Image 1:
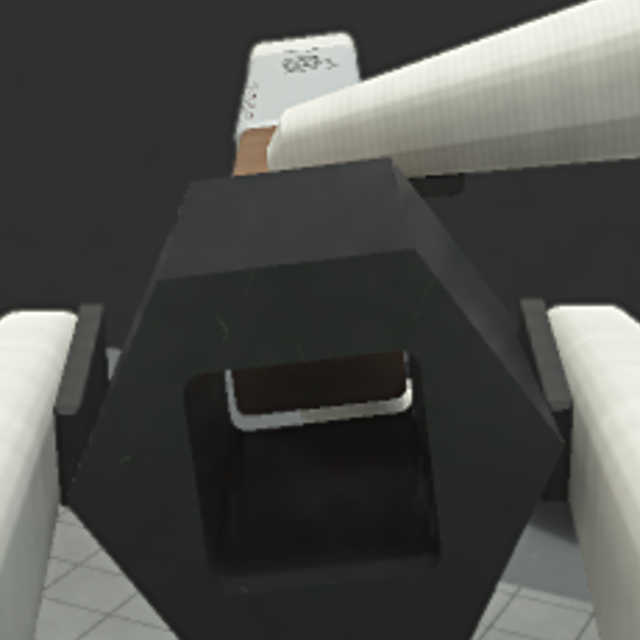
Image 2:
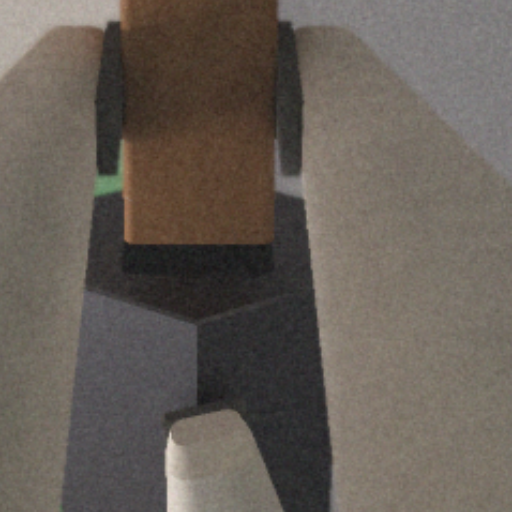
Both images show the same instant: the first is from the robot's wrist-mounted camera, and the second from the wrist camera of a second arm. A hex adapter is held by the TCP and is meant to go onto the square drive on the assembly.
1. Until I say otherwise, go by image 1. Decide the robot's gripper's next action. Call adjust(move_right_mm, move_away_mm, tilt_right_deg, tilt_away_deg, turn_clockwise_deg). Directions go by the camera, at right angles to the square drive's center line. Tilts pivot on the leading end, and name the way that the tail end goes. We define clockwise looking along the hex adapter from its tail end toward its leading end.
adjust(0.0, 0.1, 0, 0, 0)
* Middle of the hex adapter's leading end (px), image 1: (311, 334)
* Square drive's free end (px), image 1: (312, 325)
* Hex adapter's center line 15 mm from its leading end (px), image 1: (312, 397)
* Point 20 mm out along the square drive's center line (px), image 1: (313, 412)
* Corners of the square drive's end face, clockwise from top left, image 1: (213, 251), (389, 230), (408, 397), (237, 418)
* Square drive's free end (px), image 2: (199, 208)
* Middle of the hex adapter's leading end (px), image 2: (197, 237)
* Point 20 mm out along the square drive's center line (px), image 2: (199, 402)
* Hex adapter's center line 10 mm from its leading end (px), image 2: (196, 335)
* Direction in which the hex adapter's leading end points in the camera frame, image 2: [0.01, -0.95, -0.30]
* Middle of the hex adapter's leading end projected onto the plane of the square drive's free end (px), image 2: (197, 208)
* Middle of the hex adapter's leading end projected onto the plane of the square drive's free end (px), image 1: (311, 323)
